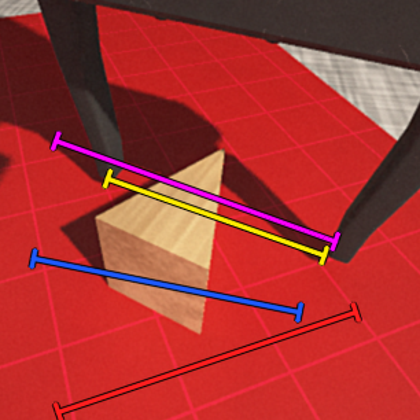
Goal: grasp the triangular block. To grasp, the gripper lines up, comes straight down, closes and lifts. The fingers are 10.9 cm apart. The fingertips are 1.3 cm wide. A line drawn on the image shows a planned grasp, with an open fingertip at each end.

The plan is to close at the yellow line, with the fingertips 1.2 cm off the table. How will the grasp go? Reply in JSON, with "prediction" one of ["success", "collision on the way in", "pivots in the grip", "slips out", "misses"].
{"prediction": "success"}
